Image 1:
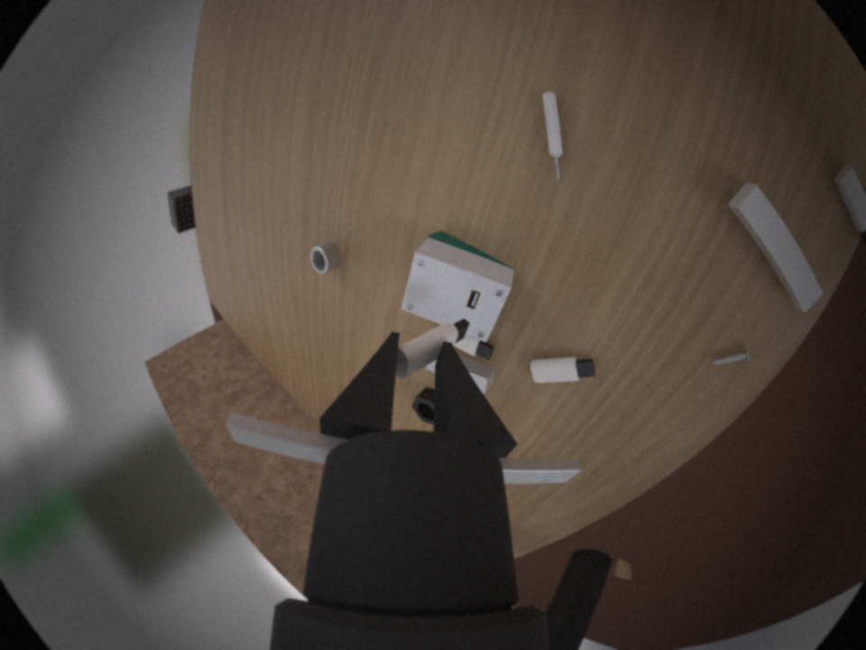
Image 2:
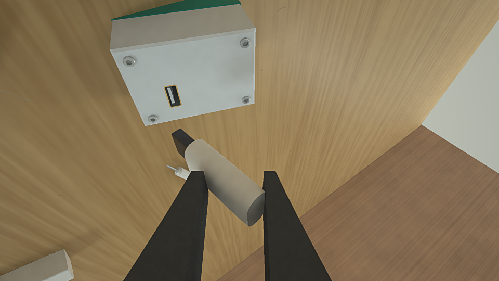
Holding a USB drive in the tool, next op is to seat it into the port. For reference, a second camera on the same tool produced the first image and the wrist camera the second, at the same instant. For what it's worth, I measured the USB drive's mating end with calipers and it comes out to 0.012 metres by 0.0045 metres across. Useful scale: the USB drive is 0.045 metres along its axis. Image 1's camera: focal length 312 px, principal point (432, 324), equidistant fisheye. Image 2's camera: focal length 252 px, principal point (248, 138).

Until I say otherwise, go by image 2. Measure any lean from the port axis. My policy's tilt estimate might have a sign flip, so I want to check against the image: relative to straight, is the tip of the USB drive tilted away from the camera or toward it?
The tip is tilted away from the camera.

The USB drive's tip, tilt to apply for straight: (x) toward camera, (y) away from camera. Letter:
x

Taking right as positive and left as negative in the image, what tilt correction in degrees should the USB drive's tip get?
28°

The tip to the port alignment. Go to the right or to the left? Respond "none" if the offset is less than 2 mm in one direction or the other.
none
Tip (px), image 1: (464, 328)
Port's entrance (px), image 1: (473, 299)
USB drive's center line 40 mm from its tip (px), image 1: (408, 359)
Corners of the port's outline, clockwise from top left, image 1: (472, 290), (480, 293), (473, 309), (466, 306)
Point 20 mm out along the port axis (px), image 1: (466, 317)
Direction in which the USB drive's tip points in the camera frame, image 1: [0.70, -0.35, 0.62]
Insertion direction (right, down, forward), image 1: [0.28, -0.56, 0.78]
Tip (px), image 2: (178, 140)
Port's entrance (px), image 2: (173, 96)
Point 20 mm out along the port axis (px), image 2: (177, 124)
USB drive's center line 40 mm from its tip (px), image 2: (246, 200)
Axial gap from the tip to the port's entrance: 29.9 mm
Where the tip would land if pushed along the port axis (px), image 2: (171, 95)
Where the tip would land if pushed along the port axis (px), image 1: (473, 300)
